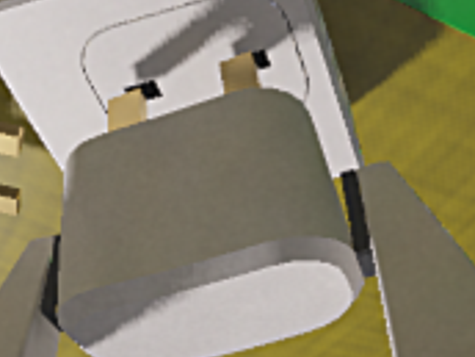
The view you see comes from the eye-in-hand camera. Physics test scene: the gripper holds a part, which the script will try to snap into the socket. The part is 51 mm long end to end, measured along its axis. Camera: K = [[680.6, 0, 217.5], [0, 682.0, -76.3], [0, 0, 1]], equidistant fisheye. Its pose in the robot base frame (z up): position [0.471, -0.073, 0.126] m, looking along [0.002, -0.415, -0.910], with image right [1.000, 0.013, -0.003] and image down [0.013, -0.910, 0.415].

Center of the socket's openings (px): (196, 78)
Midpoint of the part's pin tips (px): (181, 81)
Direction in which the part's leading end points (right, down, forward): [-0.12, -0.46, 0.88]
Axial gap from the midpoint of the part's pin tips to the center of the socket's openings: 3 mm
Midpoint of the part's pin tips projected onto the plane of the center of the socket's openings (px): (182, 73)
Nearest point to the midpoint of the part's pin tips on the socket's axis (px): (195, 86)
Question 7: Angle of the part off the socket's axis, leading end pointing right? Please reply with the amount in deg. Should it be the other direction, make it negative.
-7
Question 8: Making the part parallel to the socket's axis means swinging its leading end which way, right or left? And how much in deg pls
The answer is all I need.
7 degrees right
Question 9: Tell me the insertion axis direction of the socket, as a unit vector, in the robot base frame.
[0.00, 0.00, -1.00]
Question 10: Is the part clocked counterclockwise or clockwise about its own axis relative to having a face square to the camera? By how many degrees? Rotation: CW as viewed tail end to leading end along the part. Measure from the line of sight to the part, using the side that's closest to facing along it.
16 degrees counterclockwise
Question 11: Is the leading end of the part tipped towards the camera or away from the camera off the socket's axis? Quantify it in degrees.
3 degrees towards
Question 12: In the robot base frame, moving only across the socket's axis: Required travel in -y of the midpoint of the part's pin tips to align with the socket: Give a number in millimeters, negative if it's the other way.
1
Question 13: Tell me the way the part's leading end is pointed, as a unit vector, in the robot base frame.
[-0.12, 0.05, -0.99]
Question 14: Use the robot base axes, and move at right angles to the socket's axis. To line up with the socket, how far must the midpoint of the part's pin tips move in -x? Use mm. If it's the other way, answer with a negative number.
-3
